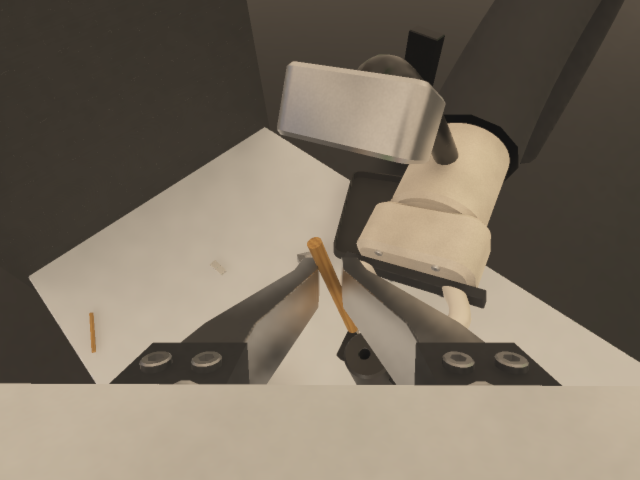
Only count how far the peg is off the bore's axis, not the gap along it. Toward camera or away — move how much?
2.2 mm toward the camera.
